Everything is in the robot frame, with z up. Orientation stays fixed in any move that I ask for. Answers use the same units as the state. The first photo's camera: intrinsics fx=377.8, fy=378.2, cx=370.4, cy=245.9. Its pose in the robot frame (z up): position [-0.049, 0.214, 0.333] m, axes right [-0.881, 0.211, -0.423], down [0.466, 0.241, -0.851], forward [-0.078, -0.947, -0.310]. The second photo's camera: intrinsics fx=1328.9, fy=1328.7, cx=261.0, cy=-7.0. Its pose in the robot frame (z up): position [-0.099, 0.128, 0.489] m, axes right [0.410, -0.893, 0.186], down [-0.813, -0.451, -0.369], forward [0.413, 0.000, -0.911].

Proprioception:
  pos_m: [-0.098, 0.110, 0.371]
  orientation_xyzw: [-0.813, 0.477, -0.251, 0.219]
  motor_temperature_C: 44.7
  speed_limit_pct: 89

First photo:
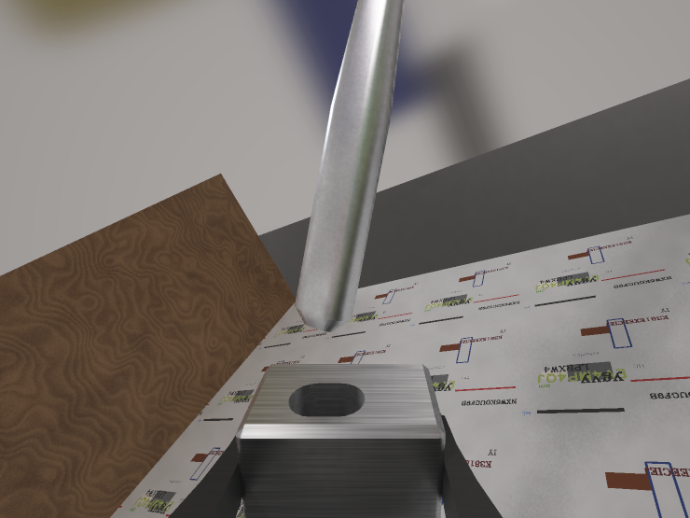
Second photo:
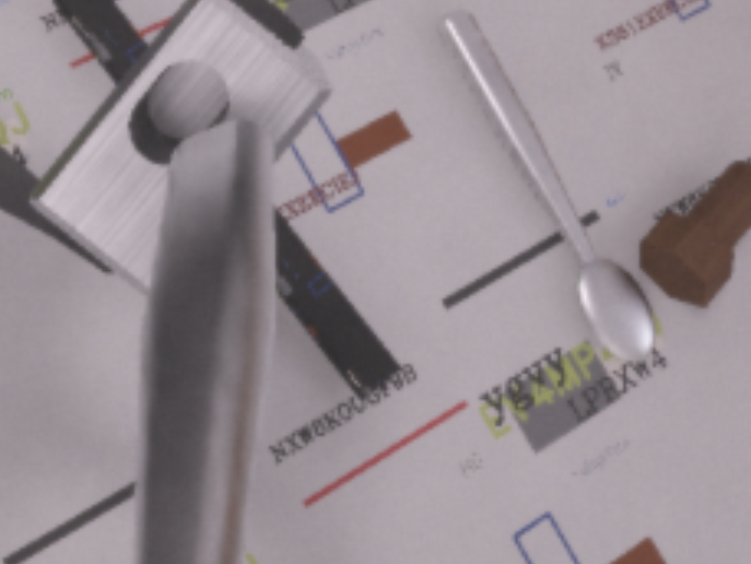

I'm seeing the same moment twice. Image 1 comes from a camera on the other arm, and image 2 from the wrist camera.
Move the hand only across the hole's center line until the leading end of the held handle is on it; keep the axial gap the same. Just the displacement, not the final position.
[0.000, 0.009, 0.000]

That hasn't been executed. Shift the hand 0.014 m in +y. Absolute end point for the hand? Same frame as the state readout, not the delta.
[-0.098, 0.124, 0.371]
